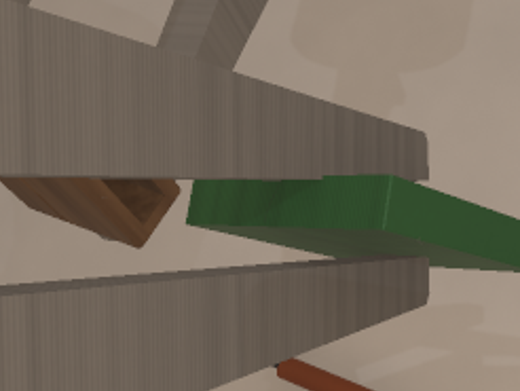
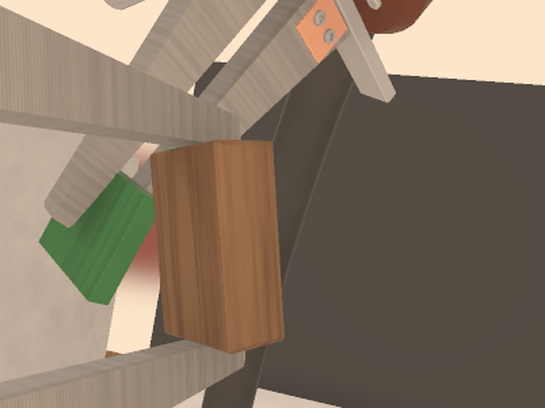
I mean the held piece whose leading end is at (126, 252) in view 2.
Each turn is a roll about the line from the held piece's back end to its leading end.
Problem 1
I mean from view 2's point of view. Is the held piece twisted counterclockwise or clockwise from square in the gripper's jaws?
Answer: counterclockwise
